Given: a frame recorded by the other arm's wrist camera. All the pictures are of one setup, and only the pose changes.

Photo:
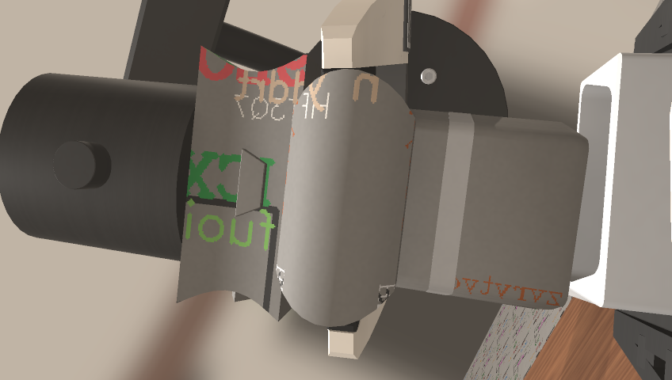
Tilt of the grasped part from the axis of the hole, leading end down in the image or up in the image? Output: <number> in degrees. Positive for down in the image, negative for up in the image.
2
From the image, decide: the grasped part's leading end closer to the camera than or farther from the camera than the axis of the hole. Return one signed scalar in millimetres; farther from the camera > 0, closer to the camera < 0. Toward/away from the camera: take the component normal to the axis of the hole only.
1
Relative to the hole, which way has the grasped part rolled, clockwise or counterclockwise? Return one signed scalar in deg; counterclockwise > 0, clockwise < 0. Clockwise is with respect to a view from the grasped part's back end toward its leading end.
-3
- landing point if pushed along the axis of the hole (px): (582, 221)
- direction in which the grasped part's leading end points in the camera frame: [0.98, 0.12, -0.19]

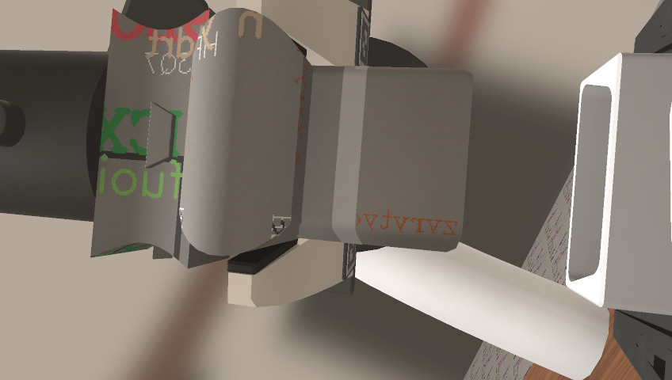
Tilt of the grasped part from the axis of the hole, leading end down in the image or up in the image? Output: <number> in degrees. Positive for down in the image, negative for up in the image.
0
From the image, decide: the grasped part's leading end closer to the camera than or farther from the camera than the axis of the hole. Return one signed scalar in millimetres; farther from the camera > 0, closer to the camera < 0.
1
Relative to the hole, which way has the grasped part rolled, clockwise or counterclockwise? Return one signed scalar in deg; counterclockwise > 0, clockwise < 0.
1
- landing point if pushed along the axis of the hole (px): (589, 165)
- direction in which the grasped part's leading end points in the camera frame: [0.98, 0.07, -0.19]

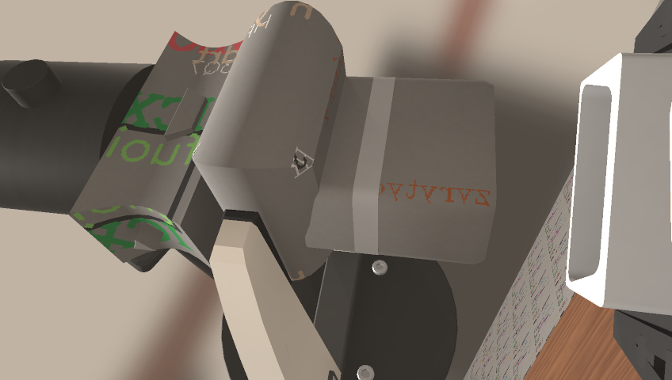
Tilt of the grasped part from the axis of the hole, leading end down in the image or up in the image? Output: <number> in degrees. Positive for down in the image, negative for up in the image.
0
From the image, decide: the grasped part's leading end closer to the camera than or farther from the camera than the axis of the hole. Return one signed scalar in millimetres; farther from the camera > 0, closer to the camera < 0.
1
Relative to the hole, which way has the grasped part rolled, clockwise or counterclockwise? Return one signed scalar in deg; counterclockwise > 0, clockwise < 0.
33
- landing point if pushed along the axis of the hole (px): (588, 167)
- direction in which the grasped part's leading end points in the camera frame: [0.98, 0.08, -0.19]

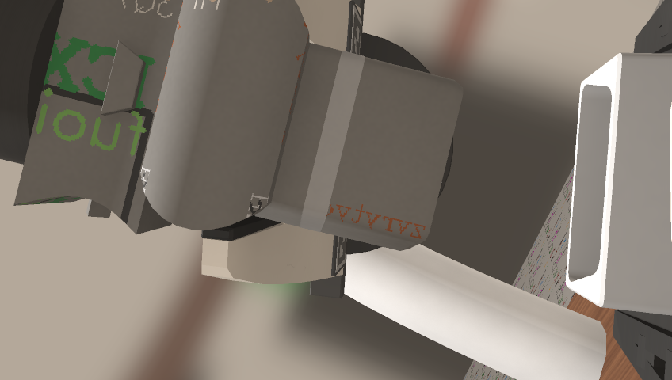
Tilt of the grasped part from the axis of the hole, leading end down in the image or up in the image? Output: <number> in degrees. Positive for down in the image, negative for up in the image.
10
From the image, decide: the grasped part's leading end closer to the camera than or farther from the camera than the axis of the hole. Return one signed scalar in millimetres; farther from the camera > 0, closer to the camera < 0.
2
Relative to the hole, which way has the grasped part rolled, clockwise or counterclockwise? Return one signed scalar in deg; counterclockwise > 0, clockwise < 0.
0
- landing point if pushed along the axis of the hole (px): (584, 174)
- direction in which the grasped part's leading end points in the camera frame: [0.97, 0.24, 0.04]

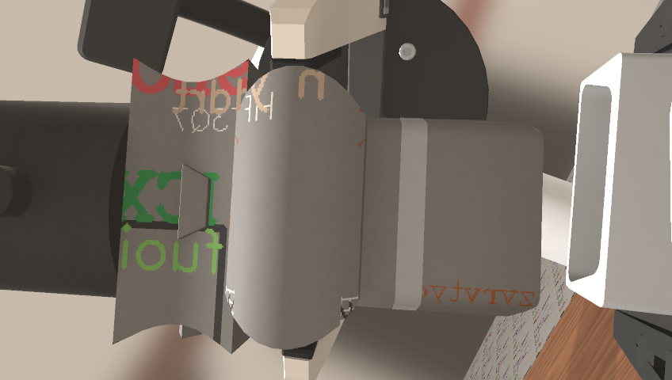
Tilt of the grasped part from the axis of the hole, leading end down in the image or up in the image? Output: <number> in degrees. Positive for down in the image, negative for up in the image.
-2
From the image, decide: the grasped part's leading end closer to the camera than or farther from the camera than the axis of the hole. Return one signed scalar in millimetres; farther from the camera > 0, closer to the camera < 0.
-2
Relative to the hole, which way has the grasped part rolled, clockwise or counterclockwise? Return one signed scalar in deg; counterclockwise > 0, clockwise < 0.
2
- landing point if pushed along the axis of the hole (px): (591, 223)
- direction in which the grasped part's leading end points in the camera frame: [0.99, 0.04, -0.11]

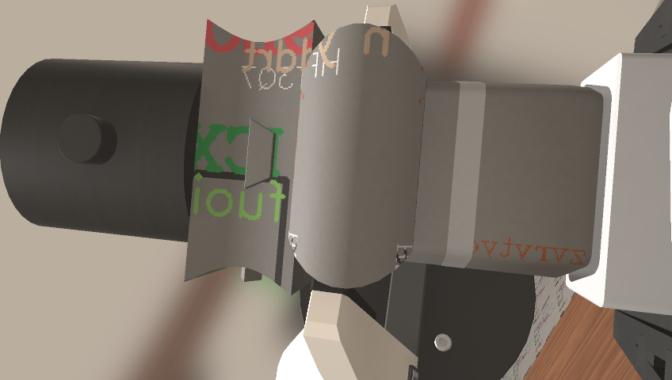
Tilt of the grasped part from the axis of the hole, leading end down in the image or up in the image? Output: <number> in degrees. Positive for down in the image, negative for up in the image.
0
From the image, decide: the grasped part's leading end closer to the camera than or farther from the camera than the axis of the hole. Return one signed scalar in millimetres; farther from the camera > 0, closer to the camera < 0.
0
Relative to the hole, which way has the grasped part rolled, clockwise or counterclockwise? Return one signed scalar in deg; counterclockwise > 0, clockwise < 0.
0
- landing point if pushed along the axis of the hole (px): (588, 181)
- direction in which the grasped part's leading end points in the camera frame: [0.98, 0.08, -0.19]

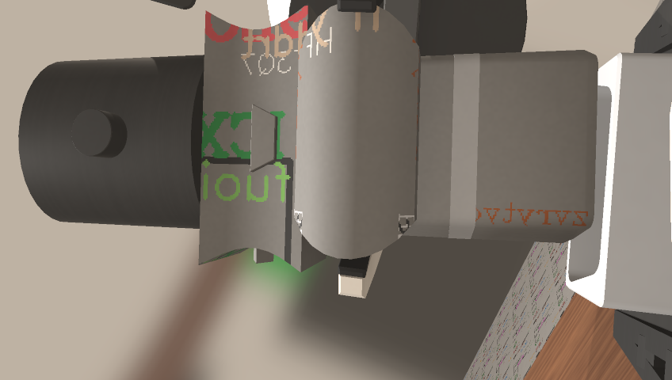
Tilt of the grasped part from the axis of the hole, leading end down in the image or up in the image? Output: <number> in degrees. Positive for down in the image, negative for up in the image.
-3
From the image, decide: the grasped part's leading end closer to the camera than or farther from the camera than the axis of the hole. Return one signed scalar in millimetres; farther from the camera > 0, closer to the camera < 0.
1
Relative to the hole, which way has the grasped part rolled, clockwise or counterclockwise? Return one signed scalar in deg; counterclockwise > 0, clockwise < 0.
-1
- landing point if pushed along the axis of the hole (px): (591, 144)
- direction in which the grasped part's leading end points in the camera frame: [0.97, 0.03, -0.23]

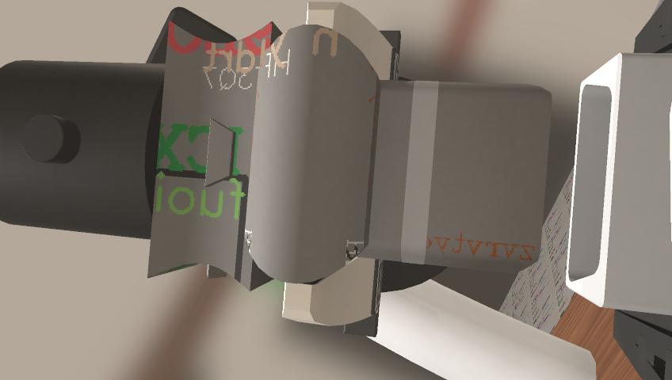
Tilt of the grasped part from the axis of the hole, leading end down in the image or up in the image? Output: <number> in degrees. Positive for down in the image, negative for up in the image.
0
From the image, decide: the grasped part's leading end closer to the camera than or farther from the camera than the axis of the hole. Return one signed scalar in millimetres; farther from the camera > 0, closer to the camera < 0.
0
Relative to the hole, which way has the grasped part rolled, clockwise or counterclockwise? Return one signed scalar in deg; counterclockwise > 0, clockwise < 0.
0
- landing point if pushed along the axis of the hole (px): (588, 181)
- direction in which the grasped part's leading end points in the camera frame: [0.98, 0.08, -0.19]
